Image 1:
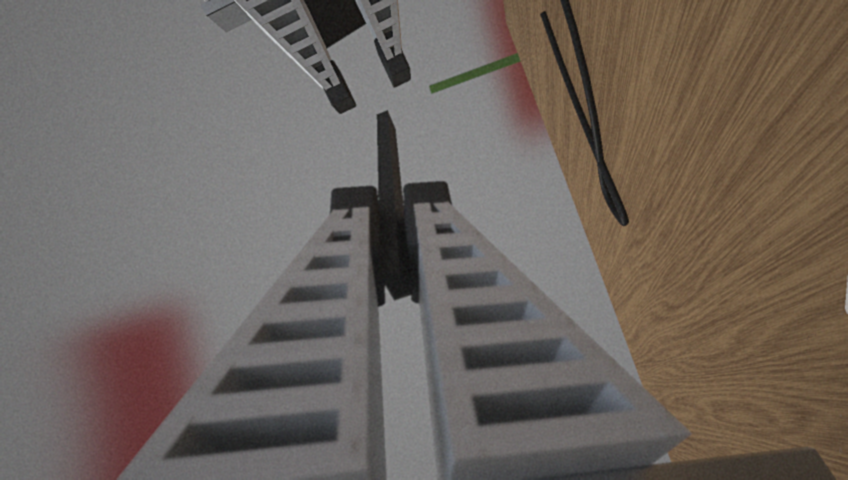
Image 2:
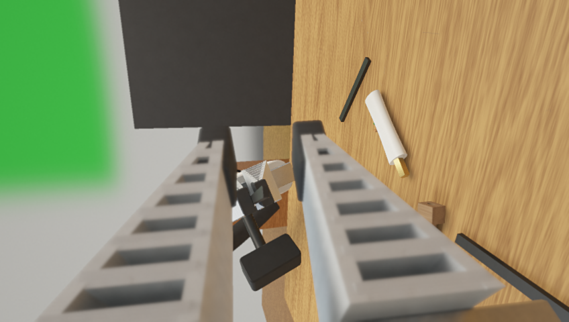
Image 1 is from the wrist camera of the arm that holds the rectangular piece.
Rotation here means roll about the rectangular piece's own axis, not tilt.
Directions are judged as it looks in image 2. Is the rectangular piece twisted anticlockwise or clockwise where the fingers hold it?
clockwise
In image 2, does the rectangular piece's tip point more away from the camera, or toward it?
toward
